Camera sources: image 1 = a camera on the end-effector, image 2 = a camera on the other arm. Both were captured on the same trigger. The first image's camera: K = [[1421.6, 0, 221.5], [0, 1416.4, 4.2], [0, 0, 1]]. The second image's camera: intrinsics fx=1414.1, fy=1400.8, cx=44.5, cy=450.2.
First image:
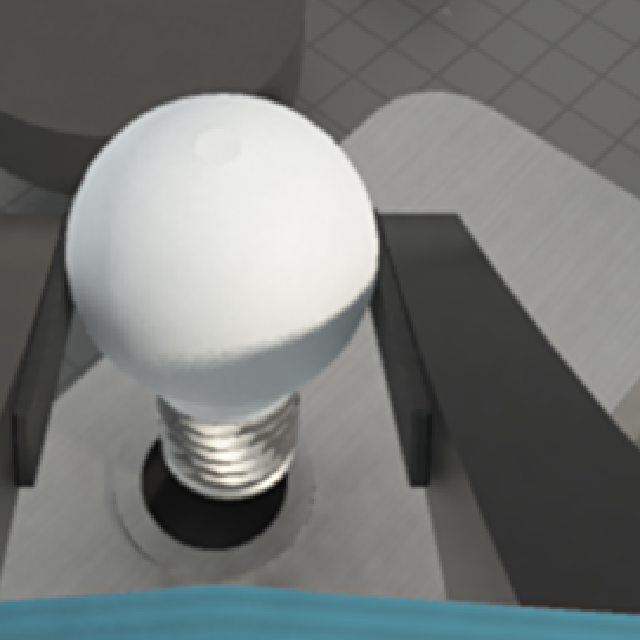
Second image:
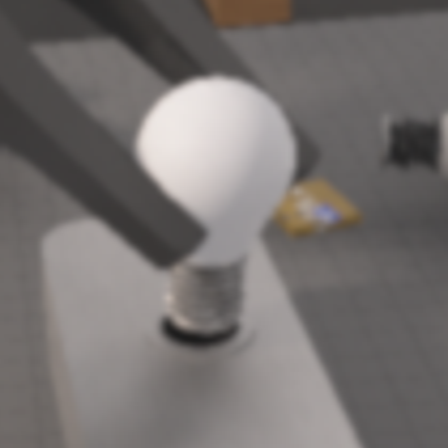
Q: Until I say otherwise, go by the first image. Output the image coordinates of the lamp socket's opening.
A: (214, 478)

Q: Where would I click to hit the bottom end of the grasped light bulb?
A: (229, 436)

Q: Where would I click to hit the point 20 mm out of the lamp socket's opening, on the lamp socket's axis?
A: (213, 373)

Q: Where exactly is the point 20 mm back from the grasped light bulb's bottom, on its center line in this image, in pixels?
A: (224, 318)

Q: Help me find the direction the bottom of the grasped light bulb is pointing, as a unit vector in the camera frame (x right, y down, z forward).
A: [0.02, 0.73, 0.68]

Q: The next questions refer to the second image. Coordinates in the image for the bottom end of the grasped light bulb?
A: (204, 312)

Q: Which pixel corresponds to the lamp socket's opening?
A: (199, 326)

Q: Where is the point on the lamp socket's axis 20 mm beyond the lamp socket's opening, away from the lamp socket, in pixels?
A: (200, 229)

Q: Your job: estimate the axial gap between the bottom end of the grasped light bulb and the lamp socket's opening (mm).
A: 5

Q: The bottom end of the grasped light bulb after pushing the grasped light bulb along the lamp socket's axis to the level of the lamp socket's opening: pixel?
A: (204, 333)

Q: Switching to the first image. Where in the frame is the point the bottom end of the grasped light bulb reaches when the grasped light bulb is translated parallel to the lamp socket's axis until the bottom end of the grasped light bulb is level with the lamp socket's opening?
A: (229, 458)

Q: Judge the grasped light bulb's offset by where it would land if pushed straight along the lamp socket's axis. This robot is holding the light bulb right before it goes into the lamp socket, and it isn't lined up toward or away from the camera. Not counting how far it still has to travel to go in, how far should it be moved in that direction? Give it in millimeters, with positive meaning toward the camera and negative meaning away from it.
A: +2 mm

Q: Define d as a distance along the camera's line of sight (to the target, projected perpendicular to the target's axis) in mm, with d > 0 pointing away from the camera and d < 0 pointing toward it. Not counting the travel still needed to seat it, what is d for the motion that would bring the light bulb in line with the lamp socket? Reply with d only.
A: -2

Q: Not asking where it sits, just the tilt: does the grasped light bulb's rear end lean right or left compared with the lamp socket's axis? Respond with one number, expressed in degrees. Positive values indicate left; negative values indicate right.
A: +1

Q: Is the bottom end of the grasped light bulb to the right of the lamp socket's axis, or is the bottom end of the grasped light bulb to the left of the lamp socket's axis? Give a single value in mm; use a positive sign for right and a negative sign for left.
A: +1

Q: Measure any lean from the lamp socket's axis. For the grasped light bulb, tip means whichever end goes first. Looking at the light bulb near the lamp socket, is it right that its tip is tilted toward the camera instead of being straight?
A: Yes

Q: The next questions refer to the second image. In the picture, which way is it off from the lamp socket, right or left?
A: right

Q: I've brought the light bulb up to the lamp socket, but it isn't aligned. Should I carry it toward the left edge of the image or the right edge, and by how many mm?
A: The left edge, 1 mm
